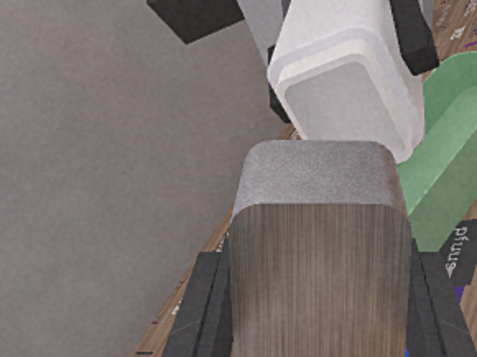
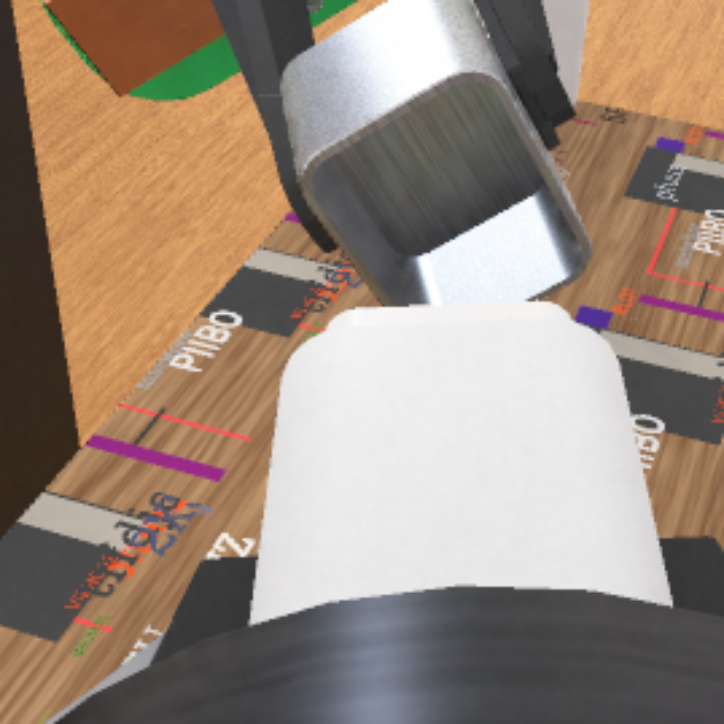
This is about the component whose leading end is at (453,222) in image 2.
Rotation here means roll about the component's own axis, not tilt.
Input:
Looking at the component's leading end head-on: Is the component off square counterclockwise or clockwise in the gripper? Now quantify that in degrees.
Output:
0°
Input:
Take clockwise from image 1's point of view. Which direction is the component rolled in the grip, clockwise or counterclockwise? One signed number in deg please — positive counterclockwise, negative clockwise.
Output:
0
